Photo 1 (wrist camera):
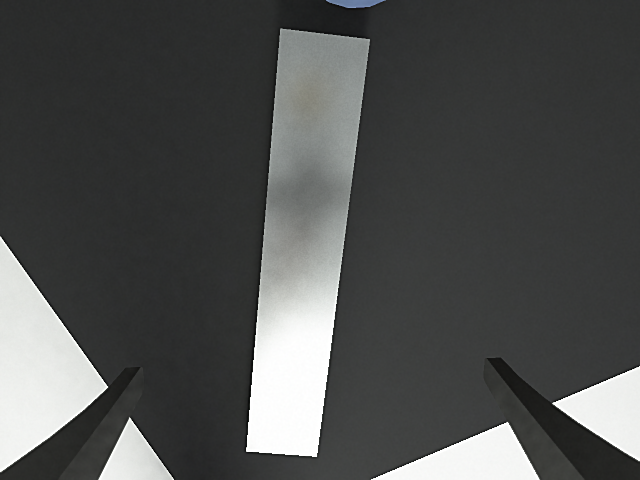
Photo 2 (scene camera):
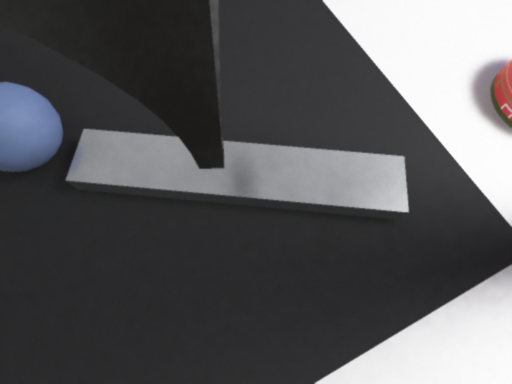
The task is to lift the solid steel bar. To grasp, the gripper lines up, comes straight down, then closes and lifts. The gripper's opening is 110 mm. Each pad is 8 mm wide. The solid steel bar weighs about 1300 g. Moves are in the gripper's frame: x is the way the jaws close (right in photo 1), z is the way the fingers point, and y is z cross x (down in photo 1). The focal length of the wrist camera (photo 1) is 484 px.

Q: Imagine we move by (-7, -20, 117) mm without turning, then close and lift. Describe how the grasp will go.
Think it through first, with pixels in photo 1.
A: Open fingertips: (197, 225) and (400, 221)
Their height above the table: 6 mm
Way in: clear.
The fingers overlap it by 11 mm from their tips.
Width at the pads: 43 mm
Once gripped, the pads press on it about 5° from head-on.
Weight: about 1300 g
Center of mass: (301, 264), 23 mm horizontally from the middle of where it's gripped
That's more twist than the pads can resist.
Answer: It swings in the fingers, since they grip too far from its center of mass.

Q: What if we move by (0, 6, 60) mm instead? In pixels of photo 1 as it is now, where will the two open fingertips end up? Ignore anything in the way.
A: (189, 314) and (436, 309)

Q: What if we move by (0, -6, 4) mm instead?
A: (145, 352) and (481, 343)
